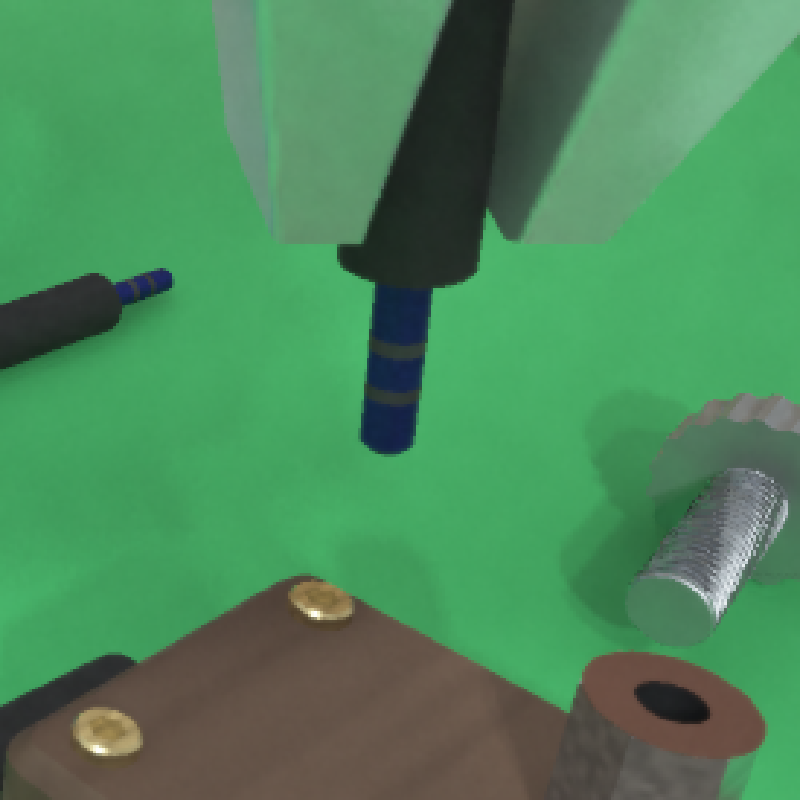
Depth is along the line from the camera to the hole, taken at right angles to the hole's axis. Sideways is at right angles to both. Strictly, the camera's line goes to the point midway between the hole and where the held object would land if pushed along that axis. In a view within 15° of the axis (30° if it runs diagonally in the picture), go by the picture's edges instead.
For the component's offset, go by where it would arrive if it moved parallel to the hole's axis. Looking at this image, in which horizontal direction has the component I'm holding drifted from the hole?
To the left.
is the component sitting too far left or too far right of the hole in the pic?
too far left
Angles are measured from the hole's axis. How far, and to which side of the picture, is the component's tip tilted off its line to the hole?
4° to the right
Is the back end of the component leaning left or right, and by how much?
Left, 4°
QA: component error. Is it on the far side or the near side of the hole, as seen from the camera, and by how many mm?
Far side, 9 mm
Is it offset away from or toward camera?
Away
